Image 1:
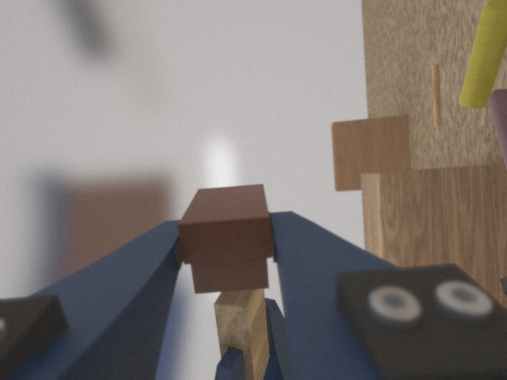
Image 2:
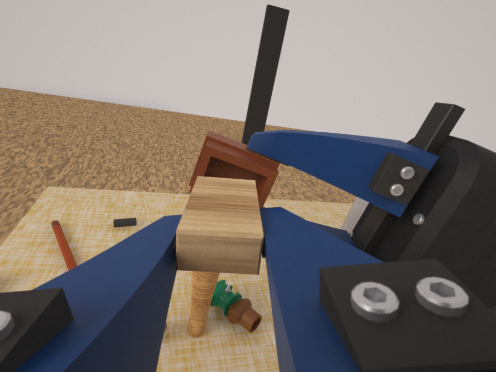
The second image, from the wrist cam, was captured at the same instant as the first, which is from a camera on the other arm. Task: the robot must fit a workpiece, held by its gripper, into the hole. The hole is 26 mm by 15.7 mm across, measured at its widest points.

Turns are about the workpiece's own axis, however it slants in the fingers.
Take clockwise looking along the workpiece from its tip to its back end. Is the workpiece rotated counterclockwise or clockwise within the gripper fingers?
counterclockwise
